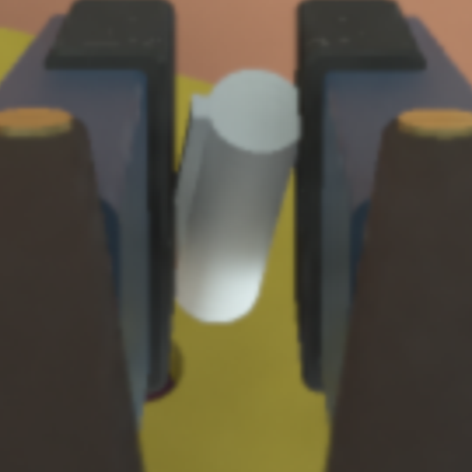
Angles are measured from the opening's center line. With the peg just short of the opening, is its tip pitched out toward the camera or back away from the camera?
Back away from the camera
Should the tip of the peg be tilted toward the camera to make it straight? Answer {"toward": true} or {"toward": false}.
{"toward": true}
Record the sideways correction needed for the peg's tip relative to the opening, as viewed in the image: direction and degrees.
Right, 2°
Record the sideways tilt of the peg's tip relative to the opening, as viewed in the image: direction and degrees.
Left, 2°
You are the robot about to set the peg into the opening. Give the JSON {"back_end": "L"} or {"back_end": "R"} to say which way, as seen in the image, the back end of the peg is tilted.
{"back_end": "R"}
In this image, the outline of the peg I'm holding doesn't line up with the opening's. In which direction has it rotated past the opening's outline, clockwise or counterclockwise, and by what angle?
Counterclockwise, 15°.
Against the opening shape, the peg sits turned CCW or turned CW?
CCW
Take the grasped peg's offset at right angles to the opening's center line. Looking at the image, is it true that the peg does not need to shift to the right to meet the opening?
Yes
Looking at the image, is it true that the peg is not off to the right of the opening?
No
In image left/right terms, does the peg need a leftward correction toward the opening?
Yes
